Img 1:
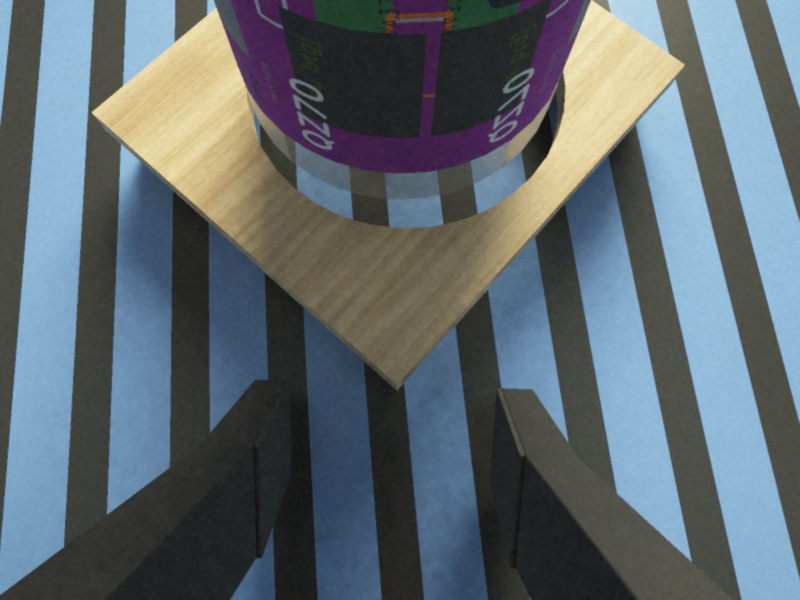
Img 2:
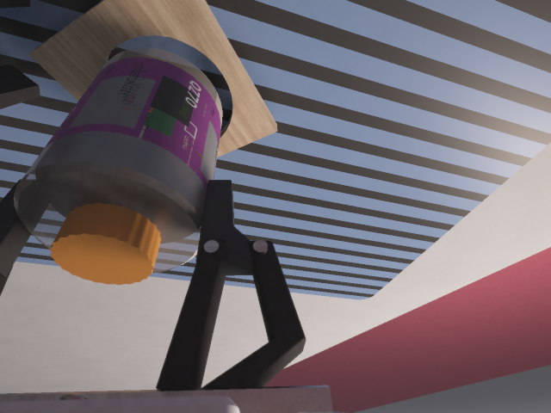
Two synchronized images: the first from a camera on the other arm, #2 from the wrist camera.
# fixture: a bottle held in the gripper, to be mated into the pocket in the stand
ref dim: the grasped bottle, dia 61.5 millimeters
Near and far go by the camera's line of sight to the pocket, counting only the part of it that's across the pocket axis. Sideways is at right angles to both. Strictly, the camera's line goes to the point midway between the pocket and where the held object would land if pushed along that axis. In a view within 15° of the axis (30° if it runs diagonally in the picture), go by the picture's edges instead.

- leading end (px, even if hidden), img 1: (400, 64)
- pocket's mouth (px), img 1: (406, 81)
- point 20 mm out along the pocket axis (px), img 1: (408, 14)
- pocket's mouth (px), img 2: (169, 102)
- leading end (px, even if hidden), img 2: (163, 107)
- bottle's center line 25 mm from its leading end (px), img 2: (152, 136)
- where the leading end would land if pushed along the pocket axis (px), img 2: (166, 99)
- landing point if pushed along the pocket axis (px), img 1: (400, 88)

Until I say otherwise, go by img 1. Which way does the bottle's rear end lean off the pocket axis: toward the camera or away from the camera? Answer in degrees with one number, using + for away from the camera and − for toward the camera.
0.0

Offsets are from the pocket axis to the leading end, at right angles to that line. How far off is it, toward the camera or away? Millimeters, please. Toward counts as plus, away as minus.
+1.9 mm
